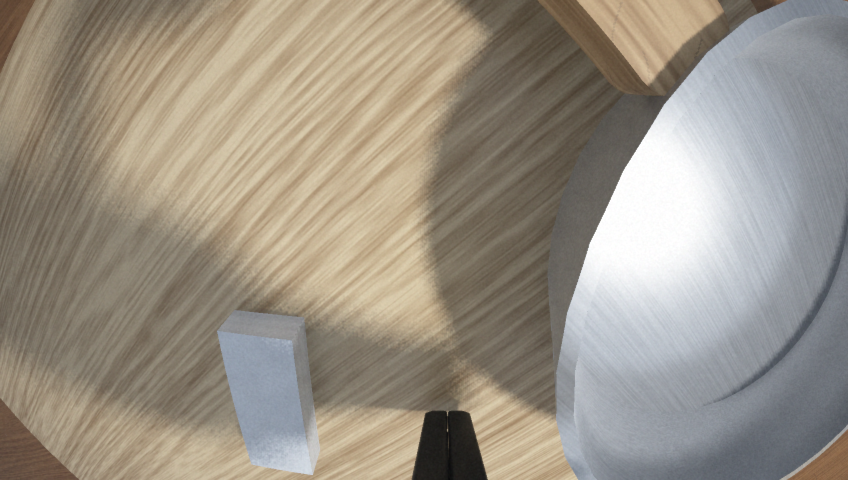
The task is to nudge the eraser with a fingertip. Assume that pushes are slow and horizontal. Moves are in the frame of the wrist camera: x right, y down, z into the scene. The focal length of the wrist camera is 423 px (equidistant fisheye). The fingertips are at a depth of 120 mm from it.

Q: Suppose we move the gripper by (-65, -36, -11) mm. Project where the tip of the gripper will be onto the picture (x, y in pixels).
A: (219, 299)

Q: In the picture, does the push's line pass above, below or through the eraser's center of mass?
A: Above it

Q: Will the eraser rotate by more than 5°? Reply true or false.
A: true
